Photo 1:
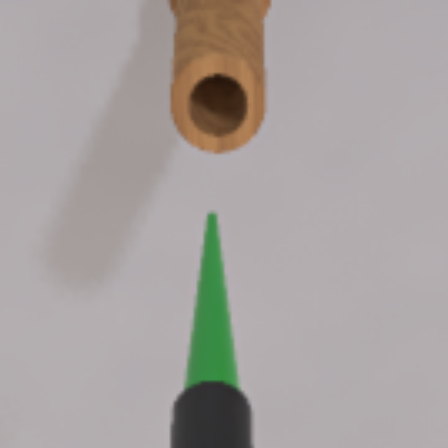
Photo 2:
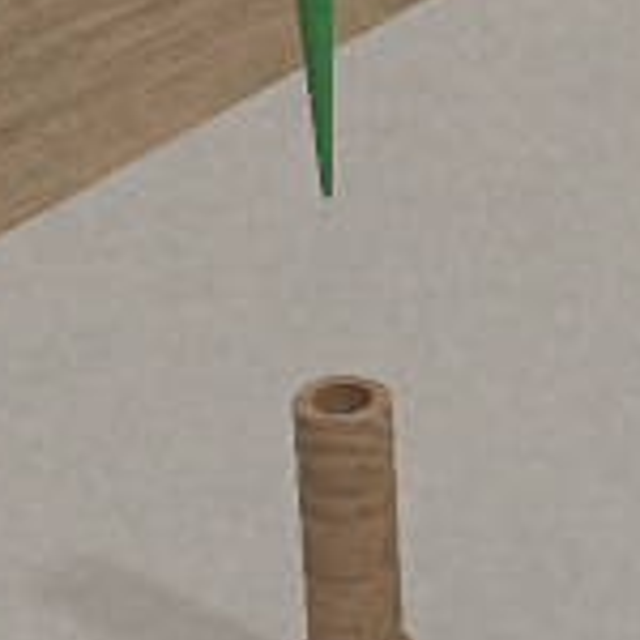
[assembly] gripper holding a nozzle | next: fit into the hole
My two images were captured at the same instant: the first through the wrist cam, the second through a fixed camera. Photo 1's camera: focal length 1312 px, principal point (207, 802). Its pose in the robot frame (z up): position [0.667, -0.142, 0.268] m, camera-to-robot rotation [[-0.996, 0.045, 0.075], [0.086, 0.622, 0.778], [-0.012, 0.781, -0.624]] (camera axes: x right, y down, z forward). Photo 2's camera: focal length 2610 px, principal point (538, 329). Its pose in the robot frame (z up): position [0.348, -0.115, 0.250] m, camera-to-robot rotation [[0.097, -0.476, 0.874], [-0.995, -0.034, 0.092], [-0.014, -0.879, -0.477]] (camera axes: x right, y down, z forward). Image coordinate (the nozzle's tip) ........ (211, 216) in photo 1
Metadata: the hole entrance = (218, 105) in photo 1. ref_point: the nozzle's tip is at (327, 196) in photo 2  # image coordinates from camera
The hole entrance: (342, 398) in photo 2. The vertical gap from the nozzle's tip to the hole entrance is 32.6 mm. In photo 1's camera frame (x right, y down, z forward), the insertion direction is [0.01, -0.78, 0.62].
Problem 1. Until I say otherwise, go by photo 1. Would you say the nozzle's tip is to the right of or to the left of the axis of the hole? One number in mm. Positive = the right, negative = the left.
-0.6
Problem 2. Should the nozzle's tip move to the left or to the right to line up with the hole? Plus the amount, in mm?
0.6 mm right
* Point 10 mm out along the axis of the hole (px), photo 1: (217, 136)
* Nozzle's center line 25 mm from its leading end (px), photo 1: (211, 316)
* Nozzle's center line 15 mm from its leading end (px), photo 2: (321, 98)
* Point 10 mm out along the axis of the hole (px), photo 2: (338, 338)
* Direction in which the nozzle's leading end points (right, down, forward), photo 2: [0.02, 0.87, 0.49]
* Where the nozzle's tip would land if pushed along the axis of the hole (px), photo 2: (338, 396)
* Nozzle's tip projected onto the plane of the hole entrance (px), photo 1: (214, 110)
